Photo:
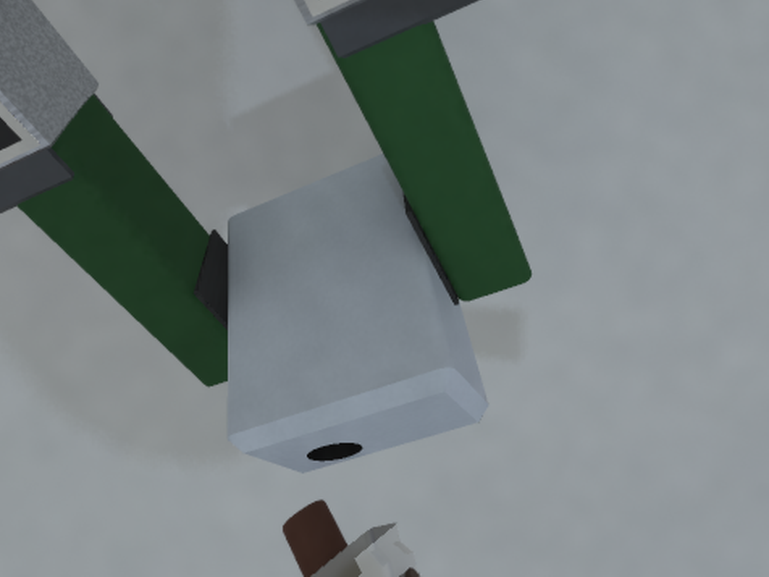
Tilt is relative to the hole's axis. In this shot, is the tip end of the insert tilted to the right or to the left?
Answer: It's tilted to the left.
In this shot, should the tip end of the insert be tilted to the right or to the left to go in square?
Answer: It should be tilted to the right.
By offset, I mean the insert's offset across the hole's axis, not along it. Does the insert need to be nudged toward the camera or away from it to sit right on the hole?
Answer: Toward it
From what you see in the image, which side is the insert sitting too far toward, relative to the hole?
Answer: The left
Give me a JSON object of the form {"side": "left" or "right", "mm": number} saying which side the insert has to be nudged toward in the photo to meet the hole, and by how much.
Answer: {"side": "right", "mm": 6}
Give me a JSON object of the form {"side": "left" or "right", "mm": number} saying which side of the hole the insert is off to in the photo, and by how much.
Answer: {"side": "left", "mm": 6}
